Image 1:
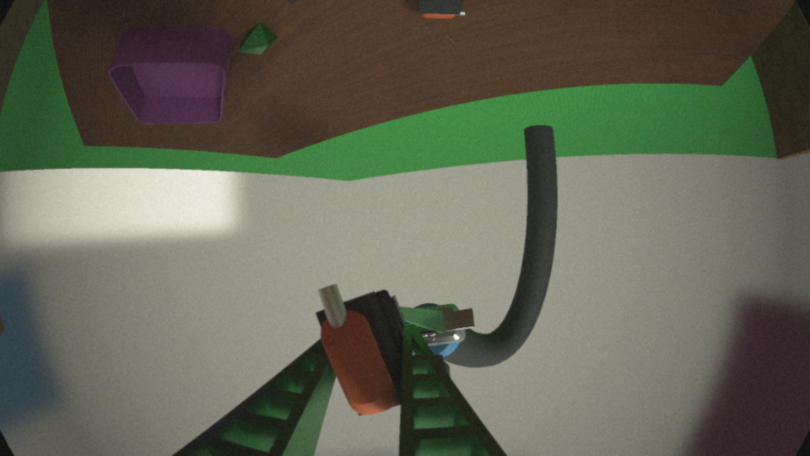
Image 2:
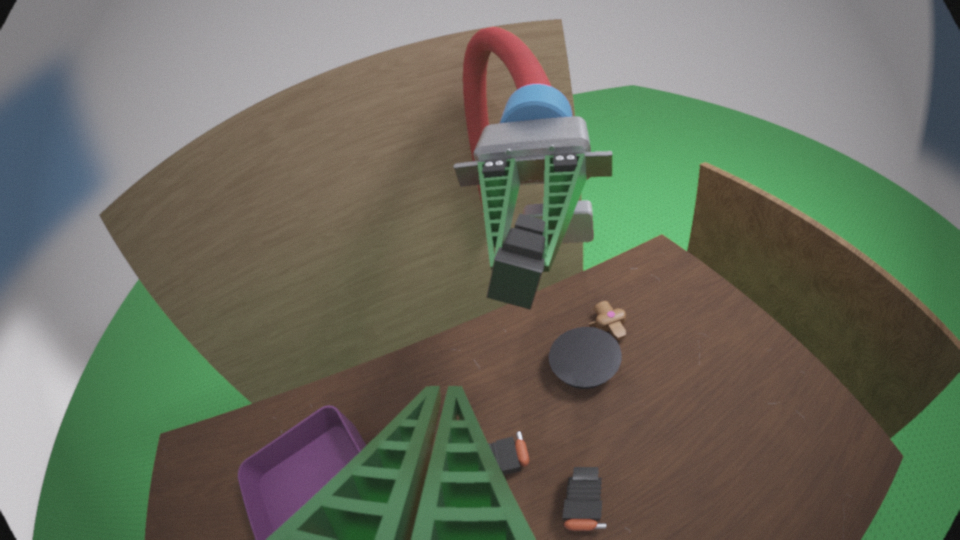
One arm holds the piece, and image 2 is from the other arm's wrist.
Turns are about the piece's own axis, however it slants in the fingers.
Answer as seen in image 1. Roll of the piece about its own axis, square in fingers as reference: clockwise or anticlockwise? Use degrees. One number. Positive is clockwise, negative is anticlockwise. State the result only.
-19
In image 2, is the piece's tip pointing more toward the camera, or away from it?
Toward
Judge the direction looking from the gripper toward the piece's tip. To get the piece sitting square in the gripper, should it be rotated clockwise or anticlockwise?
Clockwise
